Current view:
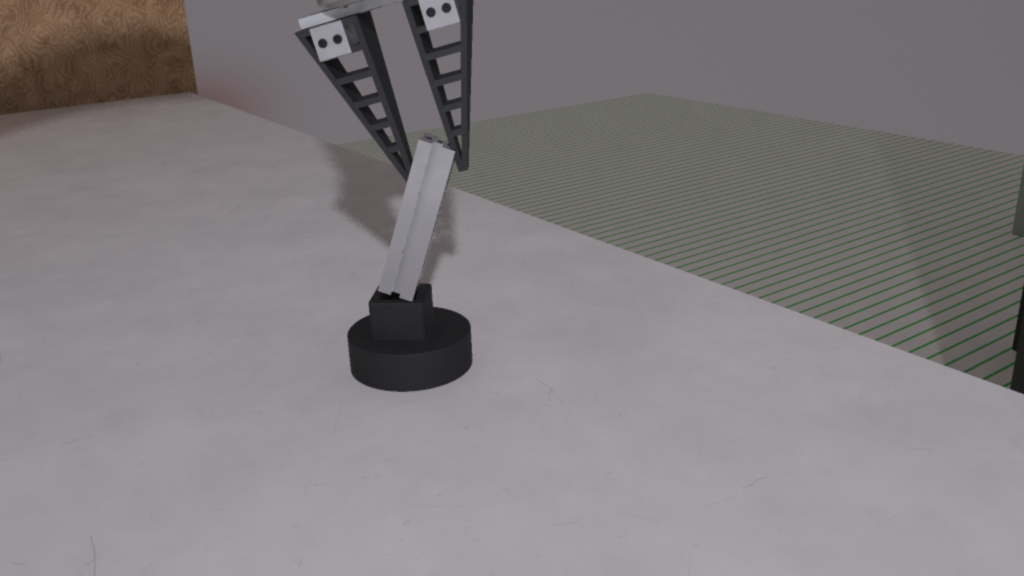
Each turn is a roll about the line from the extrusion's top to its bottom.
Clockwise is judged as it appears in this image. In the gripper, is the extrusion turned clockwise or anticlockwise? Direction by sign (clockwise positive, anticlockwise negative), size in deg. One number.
0
